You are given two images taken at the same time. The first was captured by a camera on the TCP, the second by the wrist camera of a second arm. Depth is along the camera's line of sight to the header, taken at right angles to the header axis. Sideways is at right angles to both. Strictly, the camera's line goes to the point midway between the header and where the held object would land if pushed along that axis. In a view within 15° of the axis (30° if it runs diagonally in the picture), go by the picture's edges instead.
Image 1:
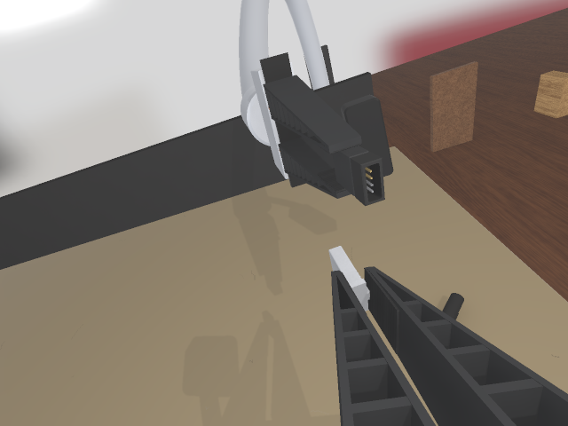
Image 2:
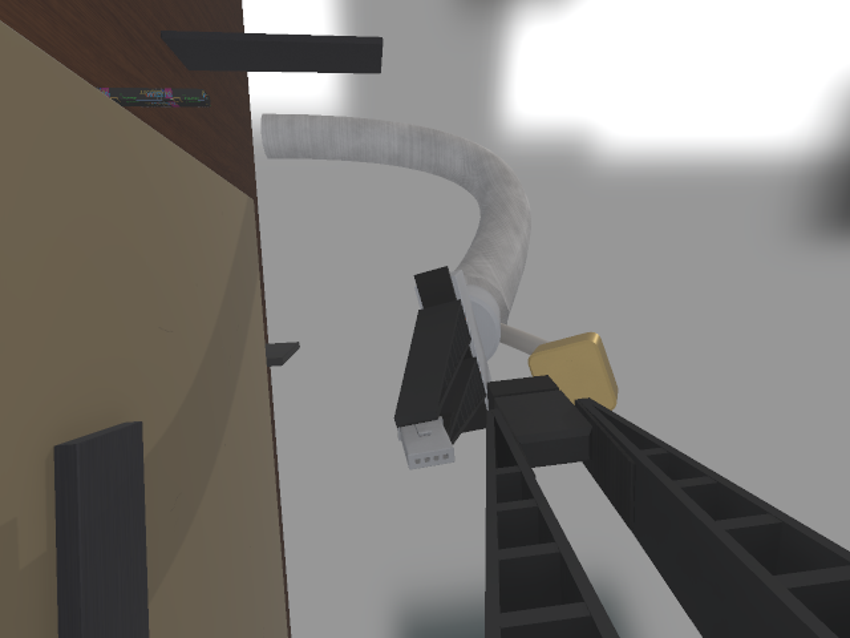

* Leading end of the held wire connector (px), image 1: (336, 259)
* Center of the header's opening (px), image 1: (373, 183)
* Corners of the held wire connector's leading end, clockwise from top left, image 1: (328, 249), (340, 244), (344, 269), (333, 273)
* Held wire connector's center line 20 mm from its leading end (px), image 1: (357, 296)
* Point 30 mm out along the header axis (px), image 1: (422, 217)
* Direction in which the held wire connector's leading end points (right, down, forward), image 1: [-0.24, -0.54, 0.80]
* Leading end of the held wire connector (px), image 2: (431, 459)
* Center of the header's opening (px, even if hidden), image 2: (517, 391)
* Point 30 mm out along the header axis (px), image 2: (495, 356)
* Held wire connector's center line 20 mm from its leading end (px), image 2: (420, 429)
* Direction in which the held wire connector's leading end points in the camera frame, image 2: [0.19, 0.23, -0.95]
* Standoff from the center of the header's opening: 3.3 mm
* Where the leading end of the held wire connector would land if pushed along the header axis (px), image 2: (432, 465)
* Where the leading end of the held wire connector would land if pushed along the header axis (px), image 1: (333, 255)

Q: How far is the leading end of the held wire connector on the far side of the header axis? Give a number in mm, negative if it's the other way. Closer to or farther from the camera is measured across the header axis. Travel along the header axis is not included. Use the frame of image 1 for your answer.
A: 14.0

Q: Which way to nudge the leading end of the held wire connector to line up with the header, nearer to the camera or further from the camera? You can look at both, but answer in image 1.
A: Nearer

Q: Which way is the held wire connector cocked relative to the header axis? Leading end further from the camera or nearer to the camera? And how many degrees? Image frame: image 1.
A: Nearer, 6°

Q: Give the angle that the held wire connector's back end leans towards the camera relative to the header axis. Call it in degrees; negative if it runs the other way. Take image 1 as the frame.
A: -6

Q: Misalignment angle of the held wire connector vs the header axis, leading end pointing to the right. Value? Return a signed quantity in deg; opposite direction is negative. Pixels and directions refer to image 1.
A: 4

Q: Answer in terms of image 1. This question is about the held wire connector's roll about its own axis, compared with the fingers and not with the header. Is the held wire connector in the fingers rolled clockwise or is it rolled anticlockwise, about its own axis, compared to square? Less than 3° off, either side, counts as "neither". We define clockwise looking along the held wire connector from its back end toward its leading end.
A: Anticlockwise

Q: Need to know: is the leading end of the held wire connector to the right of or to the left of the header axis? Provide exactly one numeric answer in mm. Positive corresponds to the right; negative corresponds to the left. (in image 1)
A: -32.0

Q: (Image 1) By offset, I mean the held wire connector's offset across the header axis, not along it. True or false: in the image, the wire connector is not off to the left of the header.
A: False

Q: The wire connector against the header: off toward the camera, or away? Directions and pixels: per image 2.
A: away
